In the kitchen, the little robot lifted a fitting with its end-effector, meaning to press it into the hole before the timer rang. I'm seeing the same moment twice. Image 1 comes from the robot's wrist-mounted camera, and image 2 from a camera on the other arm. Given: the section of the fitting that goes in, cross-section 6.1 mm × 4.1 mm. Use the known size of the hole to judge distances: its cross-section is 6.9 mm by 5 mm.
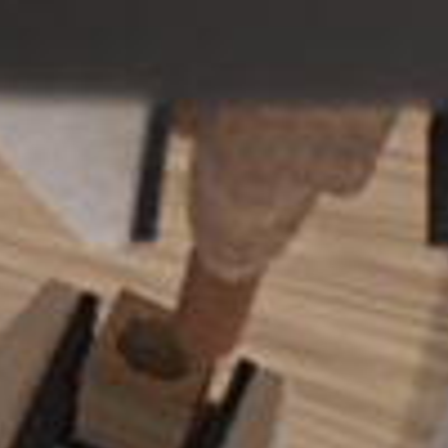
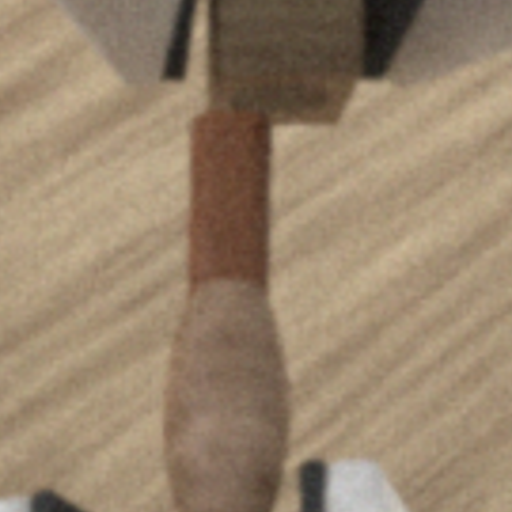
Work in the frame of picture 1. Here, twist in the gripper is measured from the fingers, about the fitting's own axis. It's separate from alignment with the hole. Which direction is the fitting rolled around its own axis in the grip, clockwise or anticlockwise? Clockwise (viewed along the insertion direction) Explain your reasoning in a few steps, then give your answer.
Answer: Across its tip, its midline runs from (171, 320) to (237, 346)
Square in the fingers, that would run from (169, 331) to (239, 335)
So it's rolled about 20° clockwise
Final answer: clockwise
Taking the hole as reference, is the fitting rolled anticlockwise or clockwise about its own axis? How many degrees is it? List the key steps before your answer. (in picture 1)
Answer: Across its tip, its midline runs from (171, 320) to (237, 346)
Matched to the hole, that would run from (172, 318) to (236, 348)
So it's rolled about 4° anticlockwise
Final answer: 4° anticlockwise
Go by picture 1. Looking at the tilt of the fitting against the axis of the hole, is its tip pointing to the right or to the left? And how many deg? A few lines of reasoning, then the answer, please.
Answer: Tip at (204, 333)
20 mm back along its center line: (251, 186)
If it were straight, that would be at (244, 188)
The difference has a component of 6.2 px to the right
At about 14.27 px/mm, that's 6.2 / 14.27 = 0.4 mm
Its back end leans asin(0.4 / 20) = 1° that way, so its tip points to the left
Final answer: 1° left
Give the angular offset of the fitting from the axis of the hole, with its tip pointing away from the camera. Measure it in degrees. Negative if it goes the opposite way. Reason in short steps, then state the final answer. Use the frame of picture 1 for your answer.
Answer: If it were straight, the fitting would be seen about 30° from end-on
It's seen about 30° from end-on
Its back end leans 30 - 30 = 0°
Final answer: 0
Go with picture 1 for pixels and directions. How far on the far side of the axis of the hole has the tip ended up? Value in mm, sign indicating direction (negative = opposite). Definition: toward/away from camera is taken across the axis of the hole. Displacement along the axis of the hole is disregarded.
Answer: 2.3
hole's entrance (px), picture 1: (155, 348)
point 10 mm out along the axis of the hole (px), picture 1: (169, 284)
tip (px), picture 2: (231, 121)
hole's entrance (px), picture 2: (281, 100)
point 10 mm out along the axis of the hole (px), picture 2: (281, 239)
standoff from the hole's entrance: 0.2 mm
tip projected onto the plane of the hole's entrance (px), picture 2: (231, 118)
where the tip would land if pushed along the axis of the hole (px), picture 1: (204, 334)
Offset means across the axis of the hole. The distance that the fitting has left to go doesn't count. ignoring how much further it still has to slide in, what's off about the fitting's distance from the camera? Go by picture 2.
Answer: it's too far
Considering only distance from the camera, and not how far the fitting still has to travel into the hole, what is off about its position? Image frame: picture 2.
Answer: It is too far from the camera
